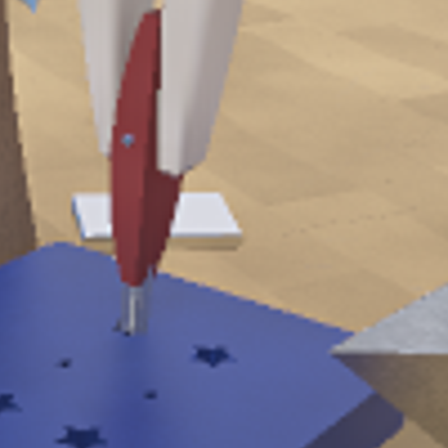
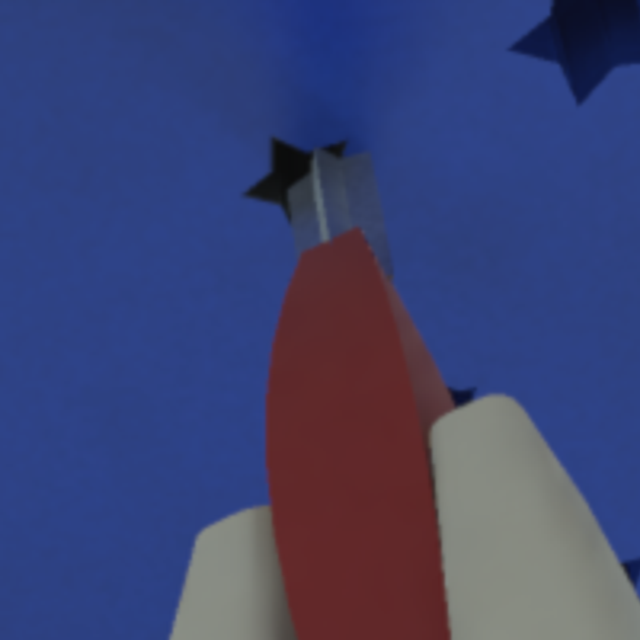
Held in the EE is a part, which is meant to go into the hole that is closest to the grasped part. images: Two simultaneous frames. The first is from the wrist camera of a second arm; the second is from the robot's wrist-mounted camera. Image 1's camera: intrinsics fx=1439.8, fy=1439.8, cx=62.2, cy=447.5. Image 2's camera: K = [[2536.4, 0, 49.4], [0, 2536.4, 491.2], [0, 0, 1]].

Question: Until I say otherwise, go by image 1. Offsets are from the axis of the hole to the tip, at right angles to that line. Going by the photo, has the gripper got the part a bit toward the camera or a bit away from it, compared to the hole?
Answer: A bit toward the camera, 1.4 mm.
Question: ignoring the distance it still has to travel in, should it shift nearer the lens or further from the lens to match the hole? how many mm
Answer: further from the lens, 1.4 mm
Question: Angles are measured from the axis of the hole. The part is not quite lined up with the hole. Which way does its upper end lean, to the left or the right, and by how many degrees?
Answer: To the right, 2°
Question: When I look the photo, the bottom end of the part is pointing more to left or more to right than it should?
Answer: left
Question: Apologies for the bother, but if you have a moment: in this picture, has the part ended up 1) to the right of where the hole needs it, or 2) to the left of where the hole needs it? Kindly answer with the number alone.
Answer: 1
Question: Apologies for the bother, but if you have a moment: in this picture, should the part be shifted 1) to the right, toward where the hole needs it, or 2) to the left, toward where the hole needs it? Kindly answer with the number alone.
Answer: 2
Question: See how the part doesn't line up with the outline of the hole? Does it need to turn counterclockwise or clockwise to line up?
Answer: counterclockwise
